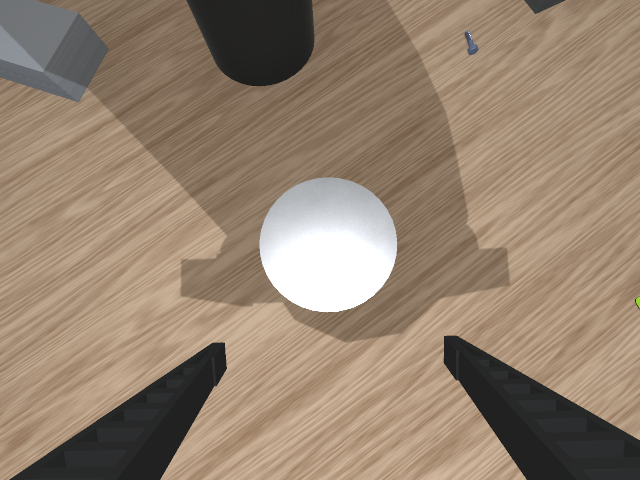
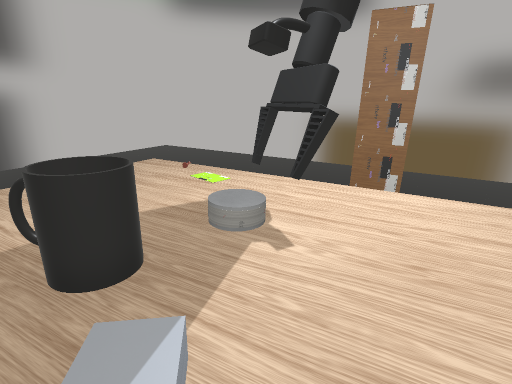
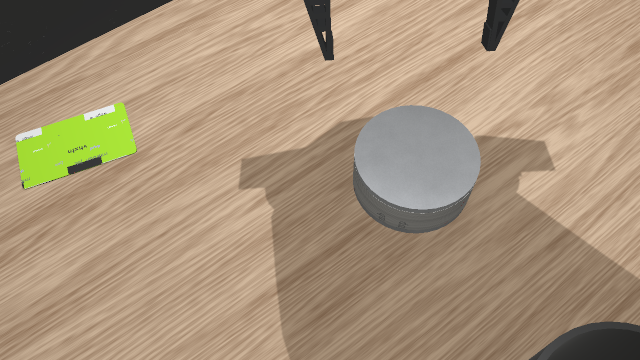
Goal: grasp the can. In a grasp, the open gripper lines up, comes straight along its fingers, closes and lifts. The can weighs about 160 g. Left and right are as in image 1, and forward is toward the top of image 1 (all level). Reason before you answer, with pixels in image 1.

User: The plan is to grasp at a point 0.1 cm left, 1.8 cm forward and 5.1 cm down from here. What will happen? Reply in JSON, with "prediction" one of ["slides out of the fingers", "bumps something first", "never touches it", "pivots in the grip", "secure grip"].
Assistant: Open fingertips: (251, 315) and (413, 310)
Their height above the table: 1.9 cm
Way in: clear.
The fingers overlap it by 1.5 cm from their tips.
They meet a corner or a slope.
That's too steep for friction to hold.
Answer: {"prediction": "slides out of the fingers"}
